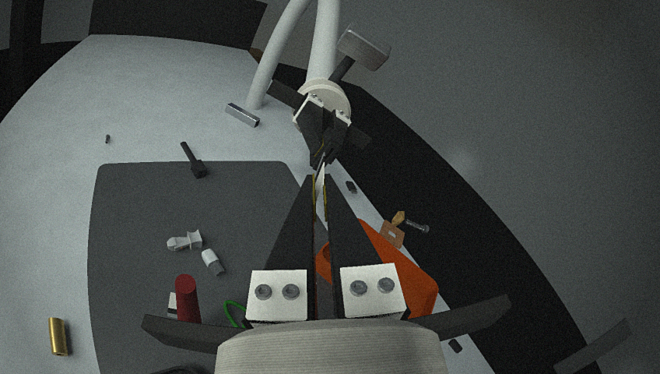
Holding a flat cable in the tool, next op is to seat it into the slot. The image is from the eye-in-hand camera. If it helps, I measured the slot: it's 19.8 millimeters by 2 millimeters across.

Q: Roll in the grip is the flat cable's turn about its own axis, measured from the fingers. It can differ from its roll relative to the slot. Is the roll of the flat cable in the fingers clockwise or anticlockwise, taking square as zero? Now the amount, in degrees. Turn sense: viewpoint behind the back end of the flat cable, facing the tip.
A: clockwise, 19°
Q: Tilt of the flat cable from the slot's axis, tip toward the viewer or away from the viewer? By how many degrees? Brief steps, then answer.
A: If it were straight, the flat cable would be seen about 31° from end-on
It's seen about 37° from end-on
Its back end leans 37 - 31 = 6° away from the viewer, so its tip points toward the viewer
=> toward, 6°
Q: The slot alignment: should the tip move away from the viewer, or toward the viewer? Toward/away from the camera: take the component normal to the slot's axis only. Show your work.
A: Tip at (319, 164), slot at (325, 158)
Gap along the axis ≈ 29.3 mm
Pushed straight in, it lands at (318, 142)
Its miss has a component of 16.6 px toward the viewer
Scale that way ≈ 1.23 px/mm
Offset = 16.6 / 1.23 = 13.5 mm
=> away
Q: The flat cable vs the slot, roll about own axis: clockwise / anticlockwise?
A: anticlockwise
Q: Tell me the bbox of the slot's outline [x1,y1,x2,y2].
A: [317, 148, 334, 169]
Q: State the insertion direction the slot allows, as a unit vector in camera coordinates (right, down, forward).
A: [-0.06, -0.60, 0.80]
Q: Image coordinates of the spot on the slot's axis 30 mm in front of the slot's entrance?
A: (328, 182)
